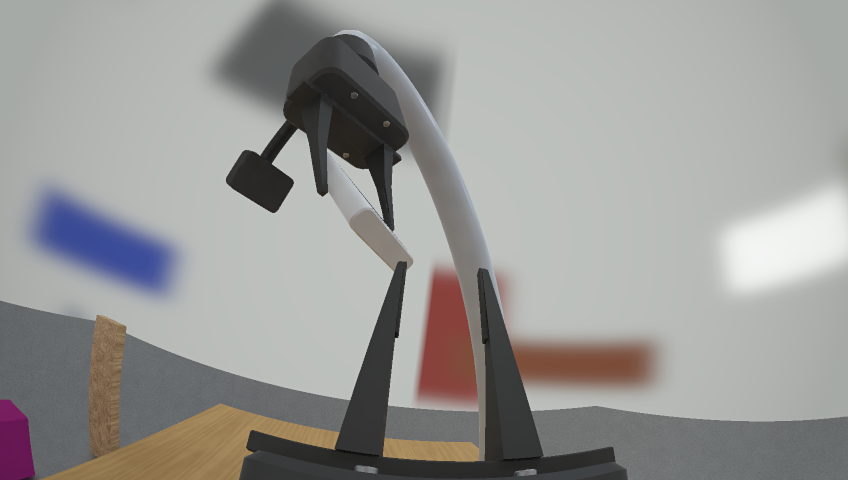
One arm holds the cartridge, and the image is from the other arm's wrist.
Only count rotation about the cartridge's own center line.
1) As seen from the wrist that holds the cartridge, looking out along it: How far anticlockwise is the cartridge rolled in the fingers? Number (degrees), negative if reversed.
14.8
